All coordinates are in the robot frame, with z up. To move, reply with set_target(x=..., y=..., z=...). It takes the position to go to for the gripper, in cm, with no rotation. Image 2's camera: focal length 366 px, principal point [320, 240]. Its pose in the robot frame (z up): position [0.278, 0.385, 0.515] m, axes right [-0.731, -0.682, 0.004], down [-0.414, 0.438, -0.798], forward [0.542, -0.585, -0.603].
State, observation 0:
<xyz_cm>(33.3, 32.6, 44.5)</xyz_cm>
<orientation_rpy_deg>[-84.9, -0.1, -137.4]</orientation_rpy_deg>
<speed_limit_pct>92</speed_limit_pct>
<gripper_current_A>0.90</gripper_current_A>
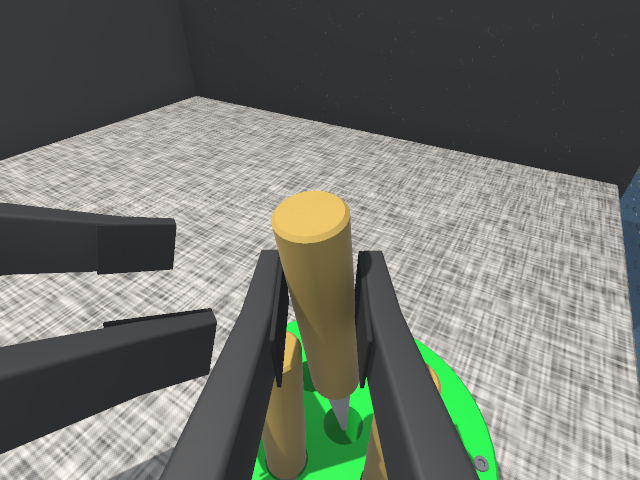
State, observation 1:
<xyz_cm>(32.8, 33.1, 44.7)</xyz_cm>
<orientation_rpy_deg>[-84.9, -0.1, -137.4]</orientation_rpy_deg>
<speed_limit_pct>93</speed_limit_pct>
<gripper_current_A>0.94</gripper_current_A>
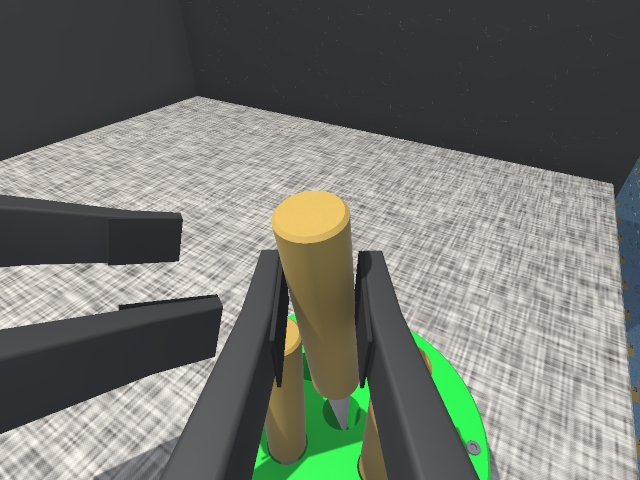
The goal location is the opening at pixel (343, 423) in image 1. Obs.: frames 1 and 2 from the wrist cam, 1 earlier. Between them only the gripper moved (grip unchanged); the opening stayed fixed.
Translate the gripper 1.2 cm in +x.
set_target(x=34.0, y=33.1, z=44.7)
